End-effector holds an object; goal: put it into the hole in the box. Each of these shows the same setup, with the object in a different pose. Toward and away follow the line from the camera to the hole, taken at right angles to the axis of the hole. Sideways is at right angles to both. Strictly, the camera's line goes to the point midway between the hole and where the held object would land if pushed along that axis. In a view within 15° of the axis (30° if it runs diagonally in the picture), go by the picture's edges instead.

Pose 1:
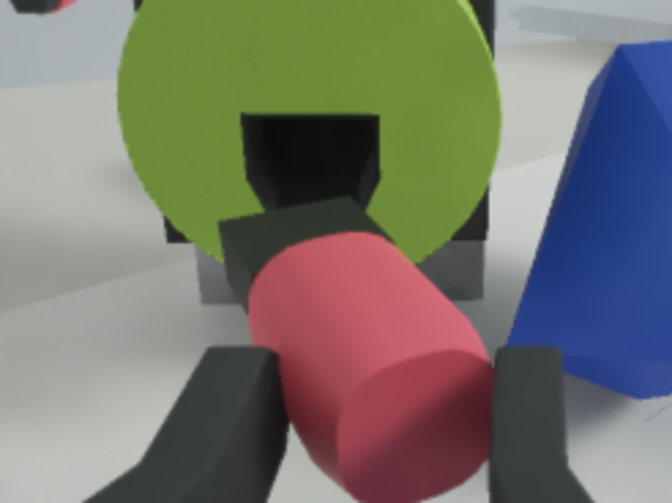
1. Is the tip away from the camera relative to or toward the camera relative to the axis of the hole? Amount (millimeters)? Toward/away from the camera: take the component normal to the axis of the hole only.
away, 4.9 mm
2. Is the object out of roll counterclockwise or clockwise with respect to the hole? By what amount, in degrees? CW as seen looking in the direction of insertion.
counterclockwise, 3°
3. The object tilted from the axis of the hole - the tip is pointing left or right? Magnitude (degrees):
left, 21°
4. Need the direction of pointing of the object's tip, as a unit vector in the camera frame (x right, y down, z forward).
[-0.49, -0.42, 0.77]

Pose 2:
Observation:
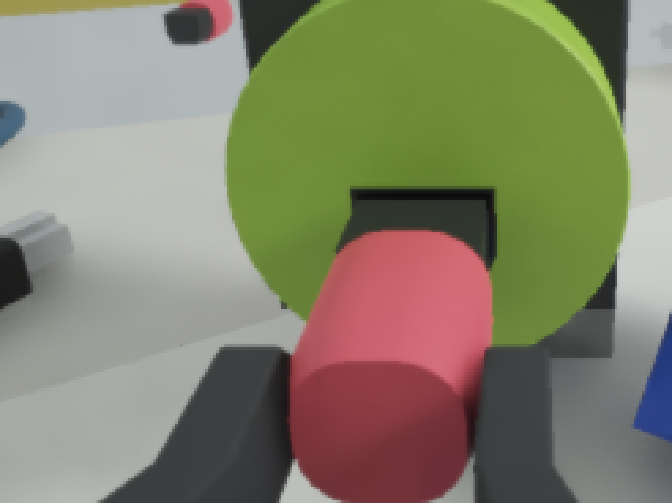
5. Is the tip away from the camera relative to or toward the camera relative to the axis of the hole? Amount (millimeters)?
0.0 mm
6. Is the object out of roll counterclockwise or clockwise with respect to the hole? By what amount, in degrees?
0°
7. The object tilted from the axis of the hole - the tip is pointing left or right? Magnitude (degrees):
0°
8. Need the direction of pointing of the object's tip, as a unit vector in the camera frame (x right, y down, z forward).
[0.00, -0.46, 0.89]

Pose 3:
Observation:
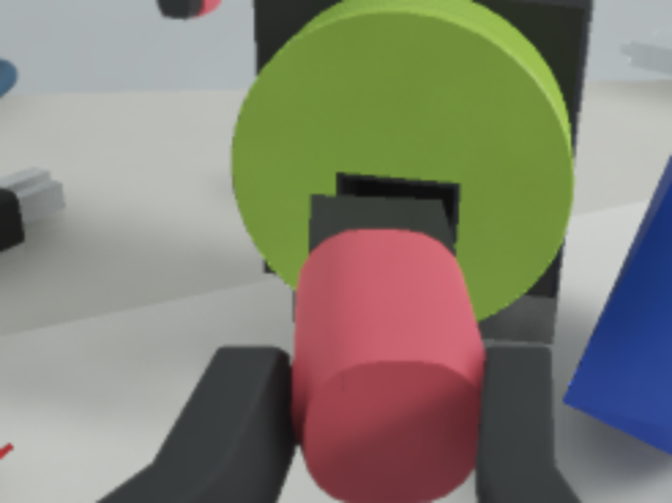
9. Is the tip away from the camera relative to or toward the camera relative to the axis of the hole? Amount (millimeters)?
toward, 6.3 mm
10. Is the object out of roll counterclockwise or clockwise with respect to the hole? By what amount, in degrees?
clockwise, 2°
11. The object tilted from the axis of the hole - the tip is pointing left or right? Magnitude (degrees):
left, 11°
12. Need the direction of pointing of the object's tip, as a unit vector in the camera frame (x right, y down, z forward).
[-0.19, -0.47, 0.86]

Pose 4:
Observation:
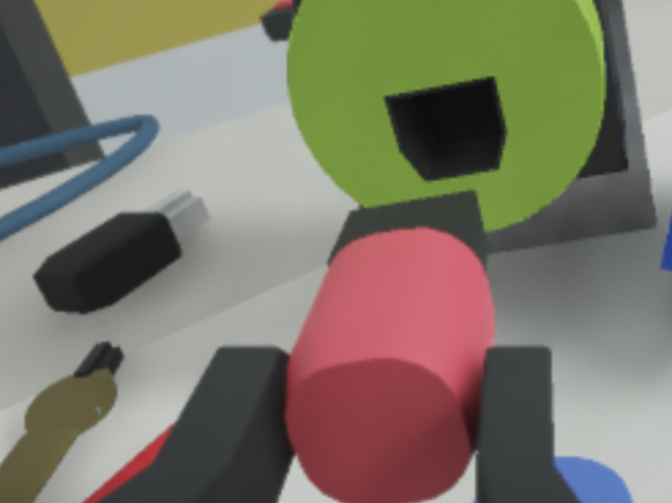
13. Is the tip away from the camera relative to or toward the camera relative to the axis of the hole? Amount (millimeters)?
away, 0.3 mm
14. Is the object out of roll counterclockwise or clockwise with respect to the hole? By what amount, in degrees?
clockwise, 1°
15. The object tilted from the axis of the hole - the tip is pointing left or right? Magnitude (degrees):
left, 2°
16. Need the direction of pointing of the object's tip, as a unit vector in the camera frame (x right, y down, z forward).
[0.00, -0.46, 0.89]

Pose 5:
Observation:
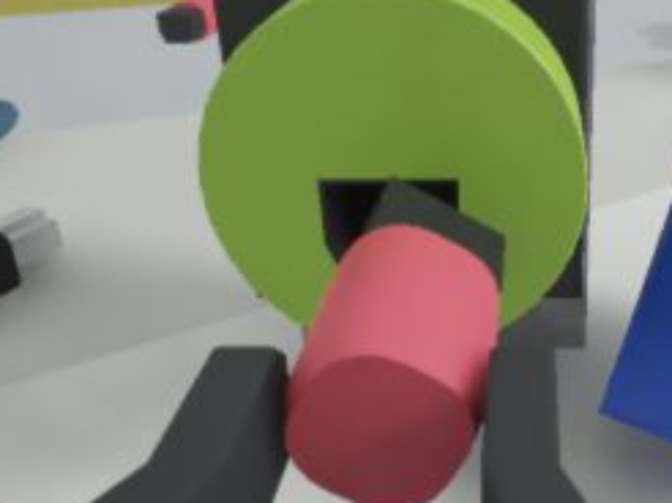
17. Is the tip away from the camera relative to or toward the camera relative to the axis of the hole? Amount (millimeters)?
toward, 2.2 mm
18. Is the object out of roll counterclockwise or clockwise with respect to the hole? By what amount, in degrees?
clockwise, 31°
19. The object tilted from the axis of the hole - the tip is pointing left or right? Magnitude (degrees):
0°
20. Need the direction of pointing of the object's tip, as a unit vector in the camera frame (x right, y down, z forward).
[0.00, -0.46, 0.89]

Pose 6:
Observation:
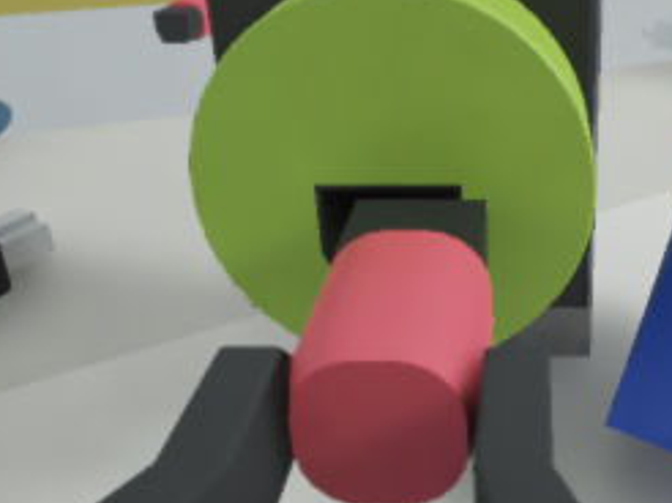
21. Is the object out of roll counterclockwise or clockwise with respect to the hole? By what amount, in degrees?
0°
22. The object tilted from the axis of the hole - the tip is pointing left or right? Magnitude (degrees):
0°
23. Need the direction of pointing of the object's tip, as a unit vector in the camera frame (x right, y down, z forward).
[0.00, -0.46, 0.89]

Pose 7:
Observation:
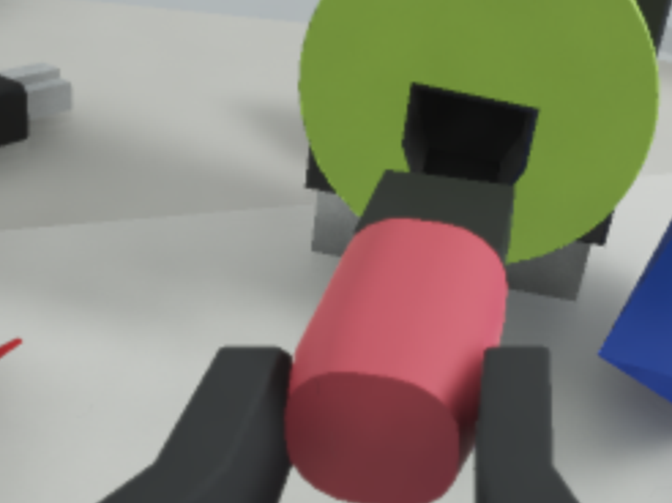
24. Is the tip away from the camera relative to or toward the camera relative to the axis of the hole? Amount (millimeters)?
away, 2.7 mm
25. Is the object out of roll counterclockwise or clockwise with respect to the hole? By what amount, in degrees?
counterclockwise, 6°
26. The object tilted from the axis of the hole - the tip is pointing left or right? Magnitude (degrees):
right, 4°
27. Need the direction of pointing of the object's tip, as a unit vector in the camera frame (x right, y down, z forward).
[0.09, -0.55, 0.83]

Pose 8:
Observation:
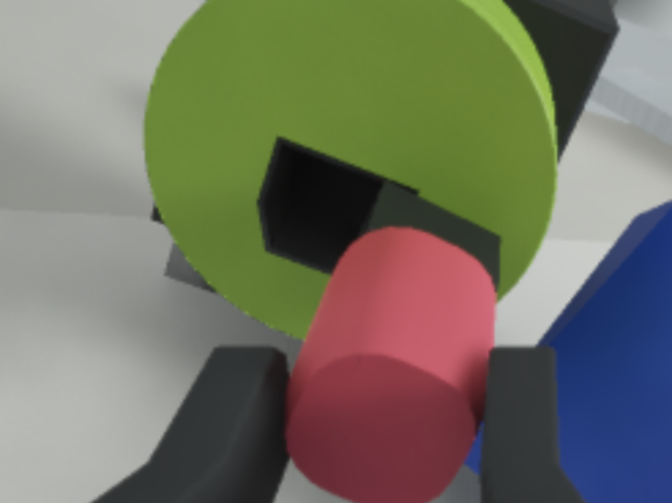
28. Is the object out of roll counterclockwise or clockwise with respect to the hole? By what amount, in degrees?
clockwise, 5°
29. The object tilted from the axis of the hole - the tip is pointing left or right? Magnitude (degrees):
left, 1°
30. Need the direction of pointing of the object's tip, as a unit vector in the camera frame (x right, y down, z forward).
[-0.02, -0.45, 0.89]
